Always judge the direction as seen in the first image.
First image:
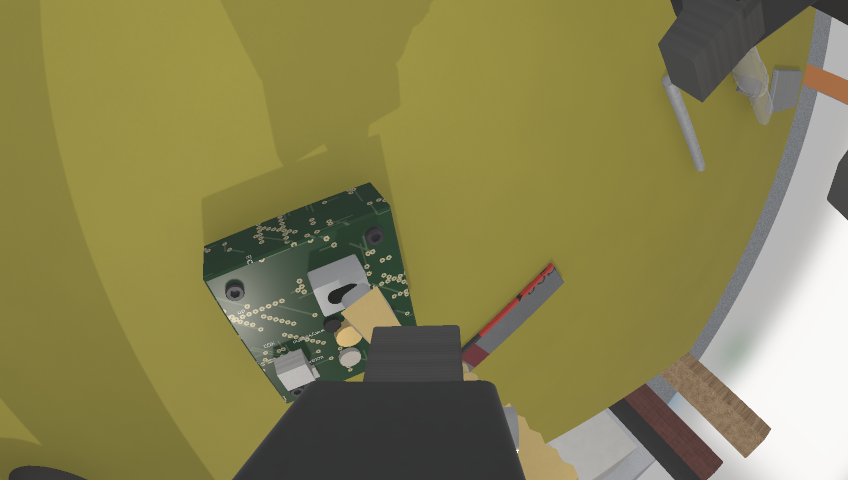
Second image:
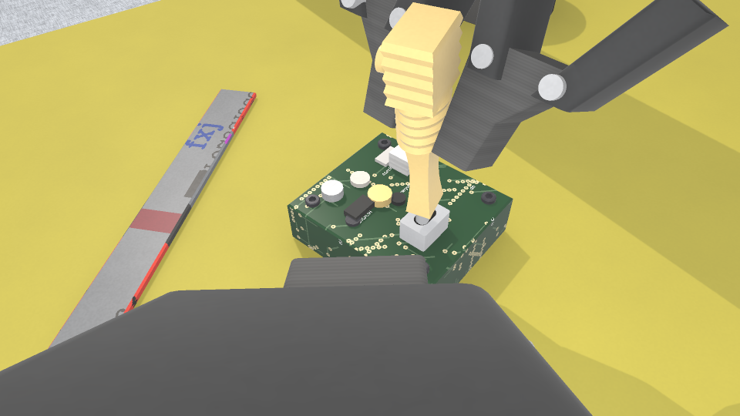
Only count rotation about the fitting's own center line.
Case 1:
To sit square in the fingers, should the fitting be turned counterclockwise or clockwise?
clockwise
